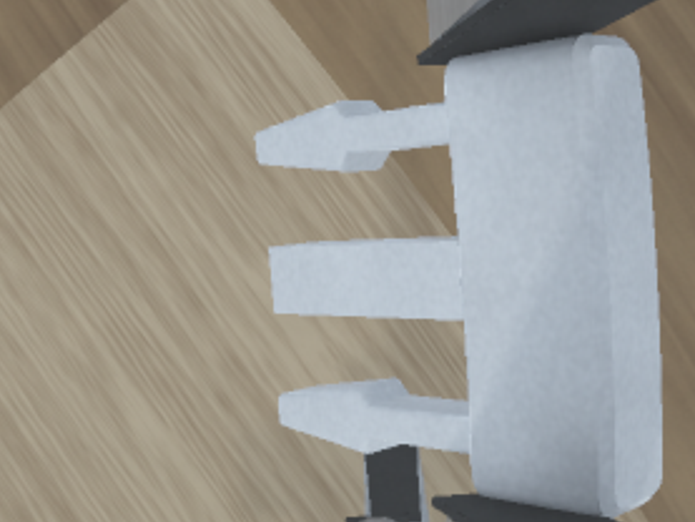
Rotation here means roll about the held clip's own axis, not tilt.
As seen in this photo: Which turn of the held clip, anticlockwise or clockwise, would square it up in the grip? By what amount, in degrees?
5° clockwise
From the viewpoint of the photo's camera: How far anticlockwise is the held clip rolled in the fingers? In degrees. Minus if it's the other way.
5
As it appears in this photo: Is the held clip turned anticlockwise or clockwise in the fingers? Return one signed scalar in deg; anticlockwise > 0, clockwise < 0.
5
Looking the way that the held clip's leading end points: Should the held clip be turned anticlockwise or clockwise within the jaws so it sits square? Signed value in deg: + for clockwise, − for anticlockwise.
5
